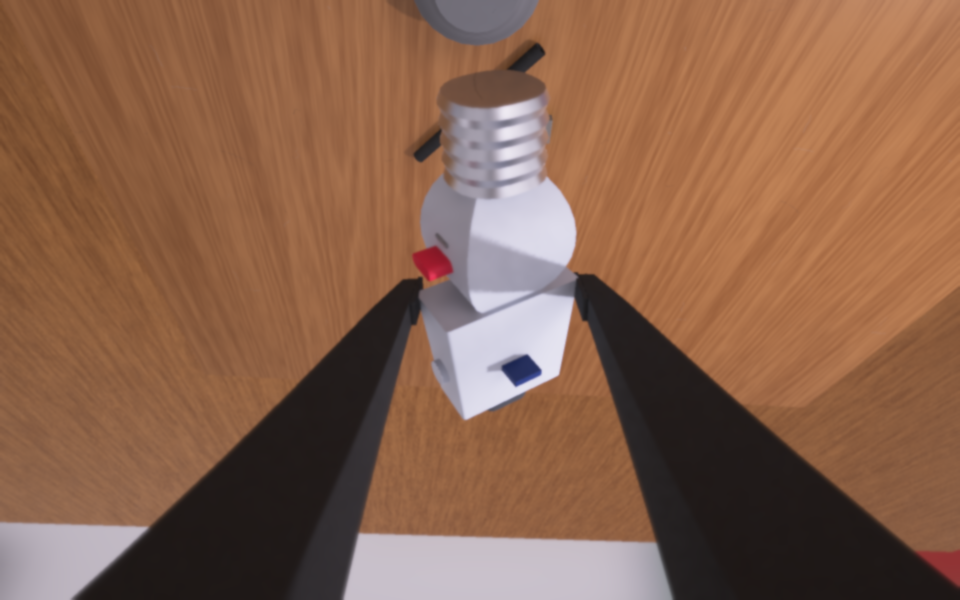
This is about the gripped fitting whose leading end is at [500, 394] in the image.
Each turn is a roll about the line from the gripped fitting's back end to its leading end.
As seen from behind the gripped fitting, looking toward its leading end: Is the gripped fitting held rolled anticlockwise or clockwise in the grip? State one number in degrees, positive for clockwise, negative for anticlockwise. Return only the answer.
-30
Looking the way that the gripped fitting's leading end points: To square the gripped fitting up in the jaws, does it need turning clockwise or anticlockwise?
Clockwise
